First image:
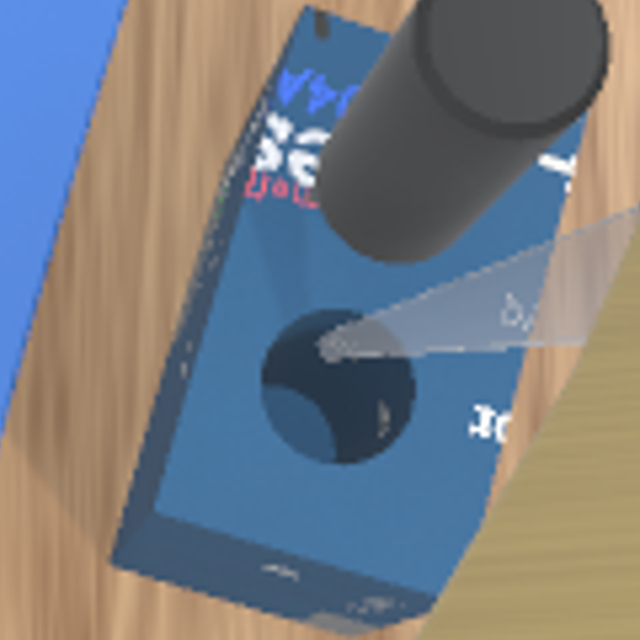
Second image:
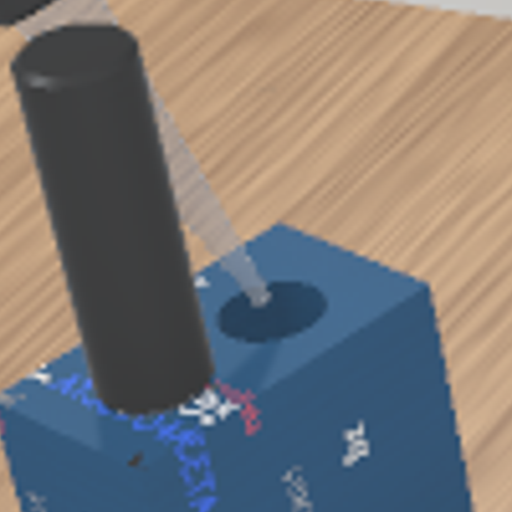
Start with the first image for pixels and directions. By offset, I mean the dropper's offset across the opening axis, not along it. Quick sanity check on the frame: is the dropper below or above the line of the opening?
Above
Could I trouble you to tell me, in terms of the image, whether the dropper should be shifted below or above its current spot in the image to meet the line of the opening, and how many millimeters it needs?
Below, 2.9 mm
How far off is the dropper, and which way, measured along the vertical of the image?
2.9 mm toward the top
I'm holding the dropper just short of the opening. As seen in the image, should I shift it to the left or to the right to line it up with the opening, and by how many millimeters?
To the right, 1.7 mm
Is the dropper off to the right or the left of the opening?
It's off to the left.
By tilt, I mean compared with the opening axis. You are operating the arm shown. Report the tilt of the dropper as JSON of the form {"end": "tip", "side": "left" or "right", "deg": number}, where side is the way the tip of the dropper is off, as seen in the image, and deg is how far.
{"end": "tip", "side": "left", "deg": 28.1}
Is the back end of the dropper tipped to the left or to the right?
right
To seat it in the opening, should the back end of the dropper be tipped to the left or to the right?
left
